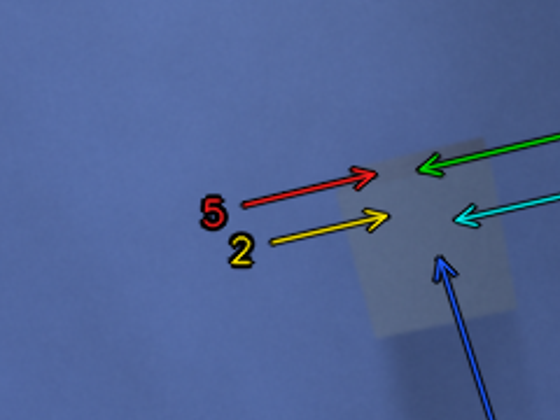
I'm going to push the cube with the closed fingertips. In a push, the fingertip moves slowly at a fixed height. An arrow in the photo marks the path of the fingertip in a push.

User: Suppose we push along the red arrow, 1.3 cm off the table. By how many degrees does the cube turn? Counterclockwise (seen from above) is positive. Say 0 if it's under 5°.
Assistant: -24

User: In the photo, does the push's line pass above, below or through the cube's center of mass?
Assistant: Above it

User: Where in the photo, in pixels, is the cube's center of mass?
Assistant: (430, 235)

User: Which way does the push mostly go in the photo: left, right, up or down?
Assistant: right
